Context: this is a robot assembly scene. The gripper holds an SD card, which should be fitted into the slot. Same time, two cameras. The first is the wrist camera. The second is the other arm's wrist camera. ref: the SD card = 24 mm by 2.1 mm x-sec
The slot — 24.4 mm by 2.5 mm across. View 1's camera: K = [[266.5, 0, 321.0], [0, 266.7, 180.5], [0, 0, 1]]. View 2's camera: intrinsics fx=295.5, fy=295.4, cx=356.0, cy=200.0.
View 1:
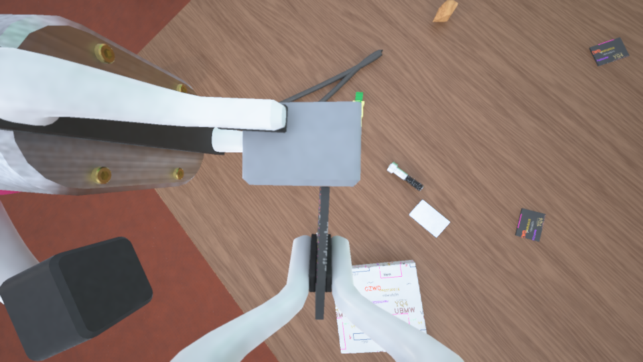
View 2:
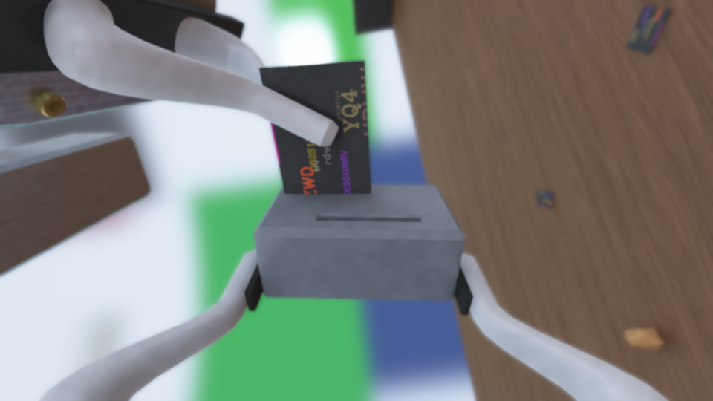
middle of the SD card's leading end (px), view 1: [324, 186]
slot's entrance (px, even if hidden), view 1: [291, 181]
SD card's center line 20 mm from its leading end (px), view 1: [320, 256]
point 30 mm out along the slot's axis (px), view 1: [291, 269]
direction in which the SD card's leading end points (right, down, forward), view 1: [0.05, -1.00, 0.03]
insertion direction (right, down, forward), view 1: [0.01, -1.00, -0.04]
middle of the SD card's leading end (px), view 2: [327, 192]
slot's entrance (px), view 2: [370, 217]
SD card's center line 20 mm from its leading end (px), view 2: [317, 118]
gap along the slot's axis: 0.10 cm
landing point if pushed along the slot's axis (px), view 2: [327, 195]
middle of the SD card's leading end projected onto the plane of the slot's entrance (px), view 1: [324, 183]
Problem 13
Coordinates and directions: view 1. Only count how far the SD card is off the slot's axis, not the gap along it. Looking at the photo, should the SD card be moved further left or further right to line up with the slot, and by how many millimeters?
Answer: Further left, 10.0 mm
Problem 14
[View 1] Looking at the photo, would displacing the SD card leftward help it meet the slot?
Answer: Yes
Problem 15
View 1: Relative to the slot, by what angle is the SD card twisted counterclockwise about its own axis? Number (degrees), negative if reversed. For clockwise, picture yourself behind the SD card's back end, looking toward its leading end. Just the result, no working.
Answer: -7
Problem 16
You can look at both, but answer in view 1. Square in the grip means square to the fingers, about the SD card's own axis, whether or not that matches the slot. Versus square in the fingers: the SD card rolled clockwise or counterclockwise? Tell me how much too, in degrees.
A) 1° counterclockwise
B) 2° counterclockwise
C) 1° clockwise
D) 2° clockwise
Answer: D
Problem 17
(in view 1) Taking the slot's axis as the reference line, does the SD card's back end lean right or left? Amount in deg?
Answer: 2° left
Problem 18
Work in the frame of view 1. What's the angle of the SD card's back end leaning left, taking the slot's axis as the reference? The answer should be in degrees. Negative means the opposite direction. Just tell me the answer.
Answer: 2
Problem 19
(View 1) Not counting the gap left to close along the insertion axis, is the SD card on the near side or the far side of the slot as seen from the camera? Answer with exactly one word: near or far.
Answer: near
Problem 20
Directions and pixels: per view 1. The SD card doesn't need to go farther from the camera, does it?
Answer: Yes, it does.
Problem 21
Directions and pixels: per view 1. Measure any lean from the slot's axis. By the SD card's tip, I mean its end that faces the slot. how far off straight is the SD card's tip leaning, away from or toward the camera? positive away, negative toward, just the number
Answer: +4°
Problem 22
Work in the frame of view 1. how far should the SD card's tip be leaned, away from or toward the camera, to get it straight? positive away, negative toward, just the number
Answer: -4°
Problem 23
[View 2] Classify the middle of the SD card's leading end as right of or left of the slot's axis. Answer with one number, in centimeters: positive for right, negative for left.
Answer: -1.09
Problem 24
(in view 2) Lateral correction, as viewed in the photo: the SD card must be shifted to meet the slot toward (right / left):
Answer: Right
